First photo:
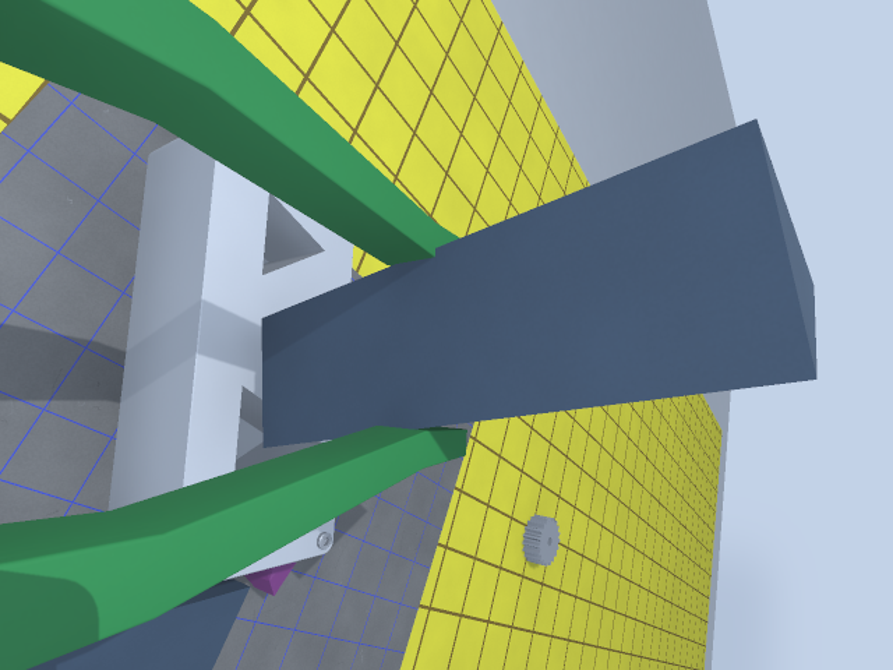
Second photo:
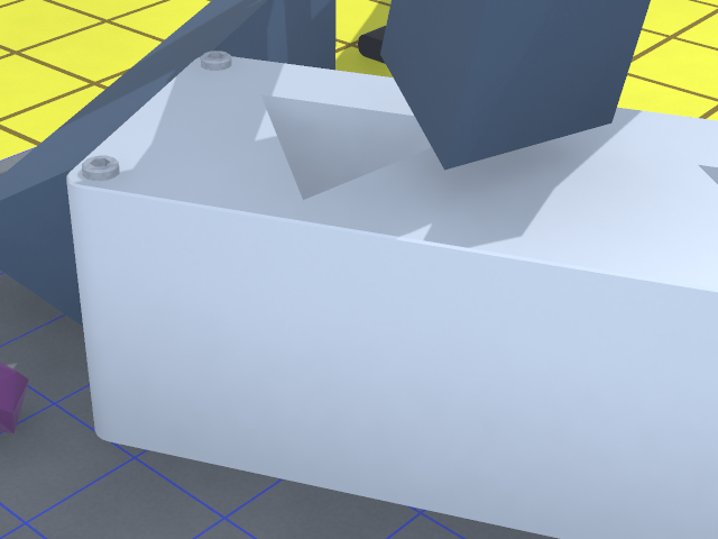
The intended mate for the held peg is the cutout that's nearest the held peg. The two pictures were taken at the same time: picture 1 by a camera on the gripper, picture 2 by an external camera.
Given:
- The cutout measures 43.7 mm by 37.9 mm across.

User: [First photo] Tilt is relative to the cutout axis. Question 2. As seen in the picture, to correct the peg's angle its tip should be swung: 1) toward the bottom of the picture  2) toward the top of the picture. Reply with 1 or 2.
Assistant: 2

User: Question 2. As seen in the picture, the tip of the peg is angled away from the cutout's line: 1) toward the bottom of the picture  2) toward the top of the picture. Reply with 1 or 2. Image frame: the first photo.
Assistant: 1

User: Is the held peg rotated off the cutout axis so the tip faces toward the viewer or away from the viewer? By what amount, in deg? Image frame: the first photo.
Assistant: Away, 3 deg

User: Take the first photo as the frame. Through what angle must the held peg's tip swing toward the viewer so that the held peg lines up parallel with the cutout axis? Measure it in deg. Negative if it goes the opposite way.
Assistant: 3

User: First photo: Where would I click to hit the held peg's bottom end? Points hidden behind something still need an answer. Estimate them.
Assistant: (294, 383)

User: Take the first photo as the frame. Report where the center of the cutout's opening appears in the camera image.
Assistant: (269, 449)

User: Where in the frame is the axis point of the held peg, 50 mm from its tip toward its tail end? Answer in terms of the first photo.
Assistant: (395, 358)

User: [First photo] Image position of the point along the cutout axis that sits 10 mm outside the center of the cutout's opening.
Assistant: (286, 452)

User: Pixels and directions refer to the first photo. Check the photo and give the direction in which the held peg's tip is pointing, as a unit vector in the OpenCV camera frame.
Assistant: [-0.76, 0.20, 0.62]

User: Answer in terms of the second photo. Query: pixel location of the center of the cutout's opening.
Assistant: (349, 137)

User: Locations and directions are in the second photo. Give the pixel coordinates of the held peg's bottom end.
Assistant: (479, 112)

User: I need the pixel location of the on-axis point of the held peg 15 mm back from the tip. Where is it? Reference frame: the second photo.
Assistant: (500, 30)

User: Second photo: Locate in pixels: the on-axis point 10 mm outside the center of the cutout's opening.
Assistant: (350, 85)

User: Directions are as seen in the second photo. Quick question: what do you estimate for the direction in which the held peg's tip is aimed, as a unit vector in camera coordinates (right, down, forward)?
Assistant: [-0.18, 0.84, 0.51]

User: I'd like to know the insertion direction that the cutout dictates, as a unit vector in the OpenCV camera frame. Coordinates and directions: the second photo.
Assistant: [-0.01, 0.86, 0.51]

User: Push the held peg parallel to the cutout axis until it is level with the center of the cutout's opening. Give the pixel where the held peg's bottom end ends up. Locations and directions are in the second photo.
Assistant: (476, 160)

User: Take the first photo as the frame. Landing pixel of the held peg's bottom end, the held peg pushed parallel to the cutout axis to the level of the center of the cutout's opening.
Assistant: (279, 382)

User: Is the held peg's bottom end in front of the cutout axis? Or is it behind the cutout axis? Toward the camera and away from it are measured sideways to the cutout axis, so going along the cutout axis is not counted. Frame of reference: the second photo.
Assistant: In front

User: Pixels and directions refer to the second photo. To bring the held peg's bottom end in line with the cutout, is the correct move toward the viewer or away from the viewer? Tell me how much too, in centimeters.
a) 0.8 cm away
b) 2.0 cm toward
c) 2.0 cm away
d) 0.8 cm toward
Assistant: a
